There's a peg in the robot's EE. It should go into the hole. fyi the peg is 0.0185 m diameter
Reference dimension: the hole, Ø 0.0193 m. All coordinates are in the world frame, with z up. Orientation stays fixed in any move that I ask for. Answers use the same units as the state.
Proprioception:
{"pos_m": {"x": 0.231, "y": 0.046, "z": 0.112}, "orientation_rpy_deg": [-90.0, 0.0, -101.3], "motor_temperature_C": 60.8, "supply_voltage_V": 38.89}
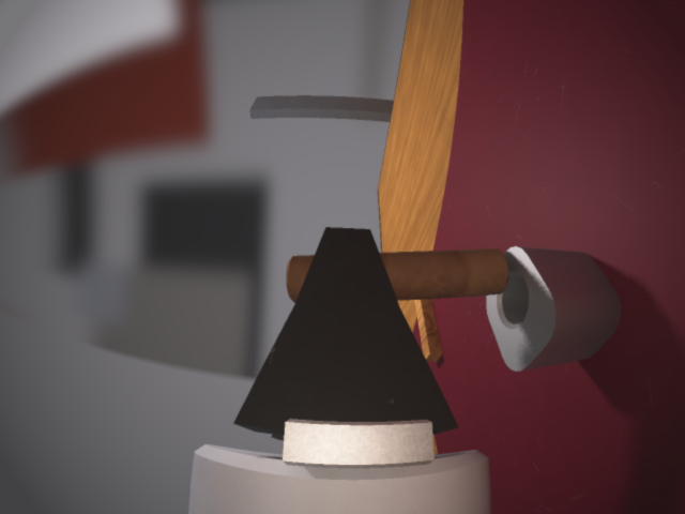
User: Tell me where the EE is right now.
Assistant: {"x": 0.231, "y": 0.046, "z": 0.112}
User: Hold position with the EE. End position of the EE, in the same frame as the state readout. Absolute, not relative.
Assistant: {"x": 0.231, "y": 0.046, "z": 0.112}
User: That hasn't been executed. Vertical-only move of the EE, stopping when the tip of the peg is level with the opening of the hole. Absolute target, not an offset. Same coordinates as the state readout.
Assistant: {"x": 0.231, "y": 0.046, "z": 0.111}
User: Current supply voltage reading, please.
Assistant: 38.89 V
